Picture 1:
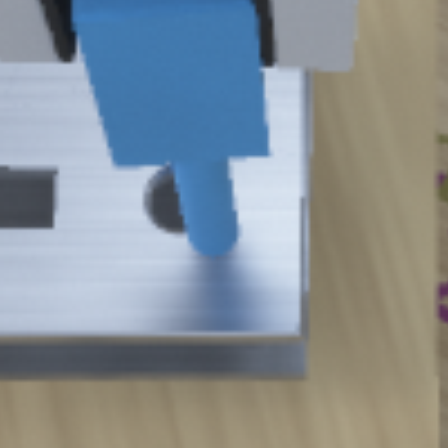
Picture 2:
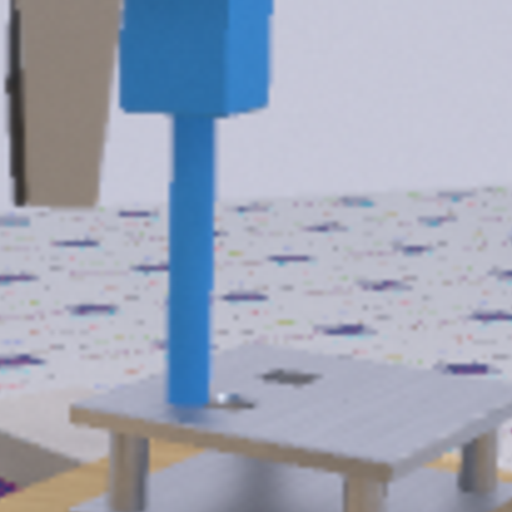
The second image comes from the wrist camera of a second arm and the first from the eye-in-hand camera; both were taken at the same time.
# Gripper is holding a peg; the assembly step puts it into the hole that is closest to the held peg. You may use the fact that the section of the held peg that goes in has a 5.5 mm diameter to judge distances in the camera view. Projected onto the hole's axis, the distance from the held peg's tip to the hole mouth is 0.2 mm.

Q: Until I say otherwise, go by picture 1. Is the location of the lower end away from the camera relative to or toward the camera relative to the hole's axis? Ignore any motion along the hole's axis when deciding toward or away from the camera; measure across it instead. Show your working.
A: Picture 1: lower end at (213, 232), hole at (182, 198)
Picture 2: lower end at (187, 400), hole at (227, 401)
Let g be the gap along the axis, d the offset away from picture 1's camera, and s the offset to the right in picture 1
s ≈ 2.4 mm
In picture 1 it looks -4.2 mm out along the axis: 0.37 g + 0.93 d - 0.01 s = -4.2
In picture 2 it looks -0.1 mm out along the axis: 0.97 g - 0.06 d - 0.23 s = -0.1
Solving: g = 0.2 mm, d = -4.6 mm
Final answer: Toward
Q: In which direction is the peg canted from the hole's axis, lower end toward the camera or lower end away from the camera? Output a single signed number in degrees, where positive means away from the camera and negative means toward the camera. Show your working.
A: Lower end at (213, 232)
50 mm back along its center line: (175, 26)
If it were straight, that would be at (170, 20)
The difference has a component of 7.1 px toward the camera
At about 10.89 px/mm, that's 7.1 / 10.89 = 0.7 mm
Its rear end leans asin(0.7 / 50) = 1° that way, so its lower end points away from the camera
Final answer: +1
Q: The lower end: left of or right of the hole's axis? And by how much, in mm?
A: Right, 2.4 mm
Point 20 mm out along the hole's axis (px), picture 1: (165, 122)
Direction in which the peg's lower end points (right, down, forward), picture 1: [-0.02, 0.32, 0.95]
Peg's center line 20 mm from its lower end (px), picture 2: (191, 243)
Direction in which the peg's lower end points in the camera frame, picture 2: [-0.01, 0.97, 0.24]
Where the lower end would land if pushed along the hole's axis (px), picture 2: (187, 402)
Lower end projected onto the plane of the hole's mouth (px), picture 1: (213, 232)
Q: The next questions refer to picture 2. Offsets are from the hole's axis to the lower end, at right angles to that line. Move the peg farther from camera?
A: Yes
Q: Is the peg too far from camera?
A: No
